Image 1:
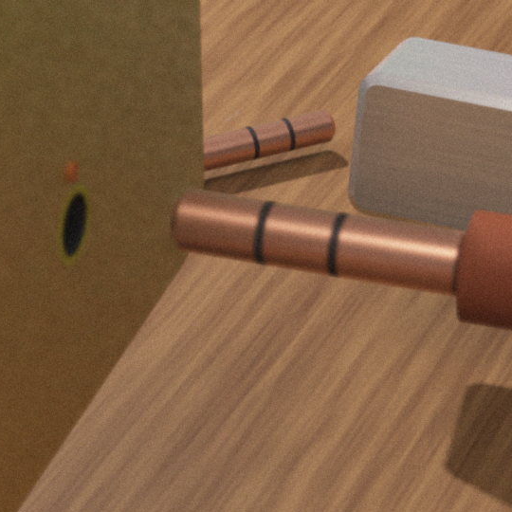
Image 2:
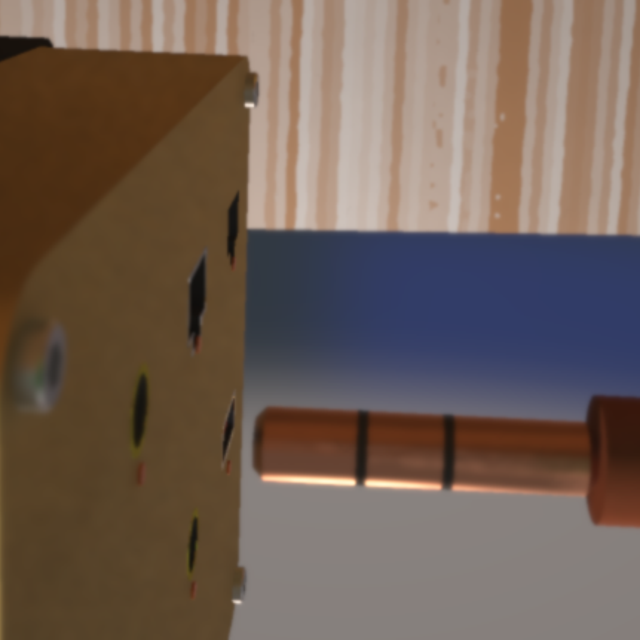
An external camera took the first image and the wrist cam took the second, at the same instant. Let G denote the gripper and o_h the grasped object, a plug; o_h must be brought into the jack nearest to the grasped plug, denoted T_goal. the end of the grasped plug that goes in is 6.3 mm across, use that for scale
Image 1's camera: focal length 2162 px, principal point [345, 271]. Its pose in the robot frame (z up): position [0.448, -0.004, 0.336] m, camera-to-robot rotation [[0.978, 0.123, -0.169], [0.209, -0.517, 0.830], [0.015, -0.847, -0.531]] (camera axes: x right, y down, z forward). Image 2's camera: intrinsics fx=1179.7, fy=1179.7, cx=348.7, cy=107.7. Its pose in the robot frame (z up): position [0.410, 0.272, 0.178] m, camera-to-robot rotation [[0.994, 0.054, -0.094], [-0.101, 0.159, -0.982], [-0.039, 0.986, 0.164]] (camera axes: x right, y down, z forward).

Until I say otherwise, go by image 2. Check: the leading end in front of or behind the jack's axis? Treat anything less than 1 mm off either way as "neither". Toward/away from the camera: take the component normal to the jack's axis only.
neither
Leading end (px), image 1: [177, 218]
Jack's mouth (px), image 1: [74, 224]
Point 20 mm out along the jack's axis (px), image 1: [262, 255]
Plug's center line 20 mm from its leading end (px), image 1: [370, 249]
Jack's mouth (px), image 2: [139, 410]
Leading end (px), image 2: [254, 442]
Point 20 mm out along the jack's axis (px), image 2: [362, 421]
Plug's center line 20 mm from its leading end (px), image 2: [480, 453]
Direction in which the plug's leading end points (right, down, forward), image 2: [-1.00, -0.04, 0.03]
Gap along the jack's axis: 11 mm
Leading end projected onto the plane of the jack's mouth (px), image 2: [136, 436]
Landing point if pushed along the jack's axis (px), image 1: [79, 202]
